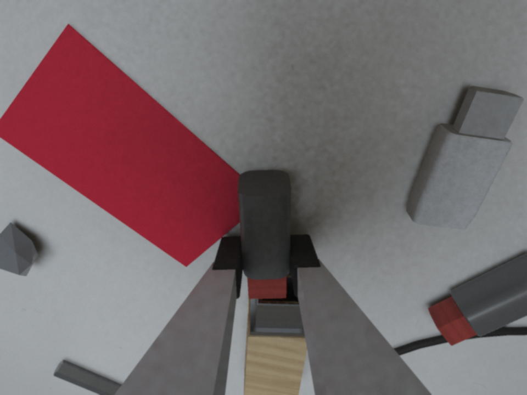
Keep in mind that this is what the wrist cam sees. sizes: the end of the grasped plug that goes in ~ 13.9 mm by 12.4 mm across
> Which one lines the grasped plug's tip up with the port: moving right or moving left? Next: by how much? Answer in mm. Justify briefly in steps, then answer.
Leading end at (266, 286), port at (280, 288)
Gap along the axis ≈ 0.7 mm
Pushed straight in, it lands at (266, 288)
Its miss has a component of 13.6 px left
Scale that way ≈ 2.61 px/mm
Offset = 13.6 / 2.61 = 5.2 mm
=> 5.2 mm right
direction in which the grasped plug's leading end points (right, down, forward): [0.02, 0.86, 0.51]
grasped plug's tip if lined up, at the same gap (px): (280, 287)
